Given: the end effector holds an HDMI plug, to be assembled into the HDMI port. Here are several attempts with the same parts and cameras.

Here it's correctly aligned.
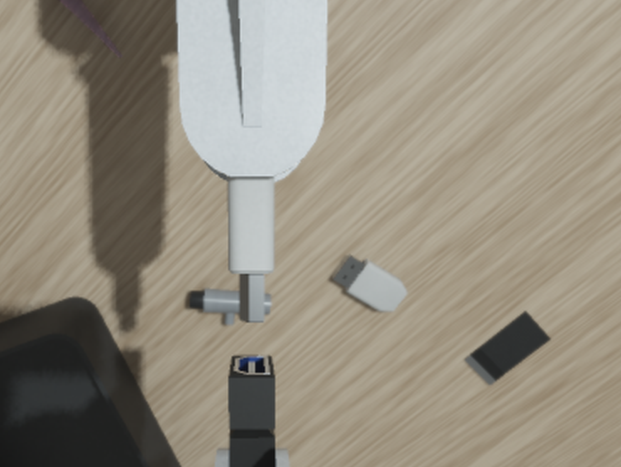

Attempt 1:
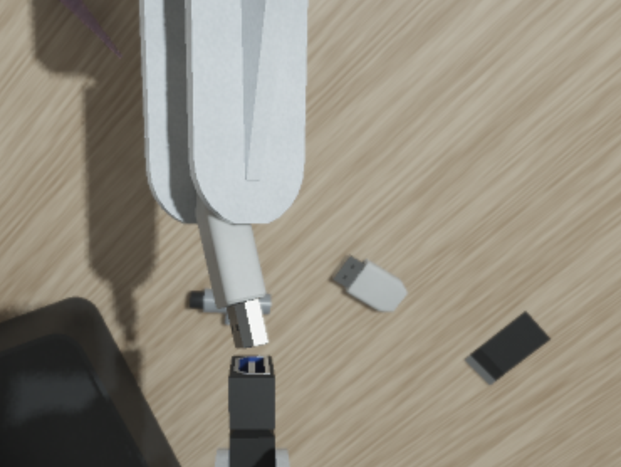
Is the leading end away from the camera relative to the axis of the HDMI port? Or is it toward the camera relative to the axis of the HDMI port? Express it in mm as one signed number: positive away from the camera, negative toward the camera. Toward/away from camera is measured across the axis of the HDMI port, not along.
6.1
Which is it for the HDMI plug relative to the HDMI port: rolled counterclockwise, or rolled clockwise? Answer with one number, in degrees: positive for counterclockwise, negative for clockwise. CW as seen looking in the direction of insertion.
12
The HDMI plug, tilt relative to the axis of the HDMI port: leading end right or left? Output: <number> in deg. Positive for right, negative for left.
12
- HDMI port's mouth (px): (251, 364)
